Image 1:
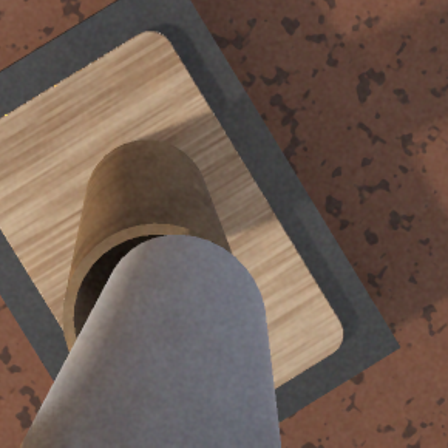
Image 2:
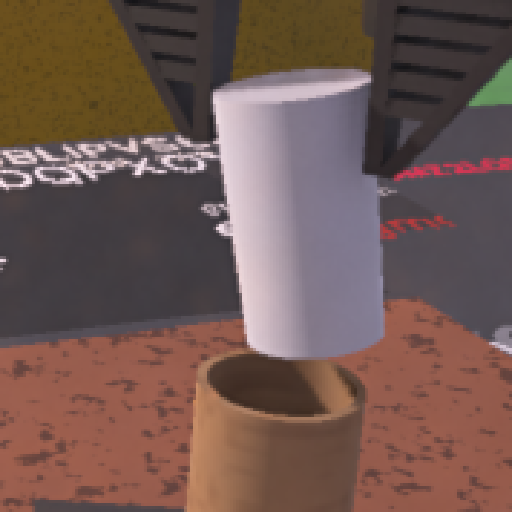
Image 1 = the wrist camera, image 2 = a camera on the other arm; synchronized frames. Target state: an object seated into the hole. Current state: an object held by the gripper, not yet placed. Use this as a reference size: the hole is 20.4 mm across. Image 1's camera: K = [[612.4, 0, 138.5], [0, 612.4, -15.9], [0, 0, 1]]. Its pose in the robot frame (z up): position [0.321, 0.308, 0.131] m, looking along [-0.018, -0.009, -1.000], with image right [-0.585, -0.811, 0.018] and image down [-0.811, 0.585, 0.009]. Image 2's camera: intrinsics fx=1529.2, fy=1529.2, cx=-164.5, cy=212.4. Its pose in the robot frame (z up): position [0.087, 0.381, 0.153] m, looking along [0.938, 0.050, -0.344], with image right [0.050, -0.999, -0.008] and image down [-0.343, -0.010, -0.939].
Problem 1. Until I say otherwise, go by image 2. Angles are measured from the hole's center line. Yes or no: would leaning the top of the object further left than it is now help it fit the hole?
no
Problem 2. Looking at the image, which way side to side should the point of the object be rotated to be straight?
Left
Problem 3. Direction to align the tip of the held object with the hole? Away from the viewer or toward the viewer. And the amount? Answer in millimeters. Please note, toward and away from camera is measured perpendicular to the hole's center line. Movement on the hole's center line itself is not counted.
toward, 2.6 mm
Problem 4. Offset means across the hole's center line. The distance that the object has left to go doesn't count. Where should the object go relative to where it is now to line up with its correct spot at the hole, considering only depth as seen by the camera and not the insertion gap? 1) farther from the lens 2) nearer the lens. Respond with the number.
2
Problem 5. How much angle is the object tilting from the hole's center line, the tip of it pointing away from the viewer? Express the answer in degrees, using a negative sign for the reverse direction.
-3
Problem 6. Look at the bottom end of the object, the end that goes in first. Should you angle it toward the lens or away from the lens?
away
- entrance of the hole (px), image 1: [156, 316]
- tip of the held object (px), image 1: [183, 315]
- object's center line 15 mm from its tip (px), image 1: [165, 409]
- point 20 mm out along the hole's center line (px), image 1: [166, 437]
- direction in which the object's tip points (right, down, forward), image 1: [0.17, -0.02, 0.98]
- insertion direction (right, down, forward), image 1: [-0.02, -0.01, 1.00]
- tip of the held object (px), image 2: [314, 334]
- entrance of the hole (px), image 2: [280, 383]
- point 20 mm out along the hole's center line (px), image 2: [294, 251]
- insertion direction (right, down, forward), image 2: [0.01, 0.94, 0.34]
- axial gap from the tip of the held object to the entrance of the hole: 6.8 mm
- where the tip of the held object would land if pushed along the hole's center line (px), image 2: [310, 378]
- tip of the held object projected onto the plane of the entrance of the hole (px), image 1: [178, 285]
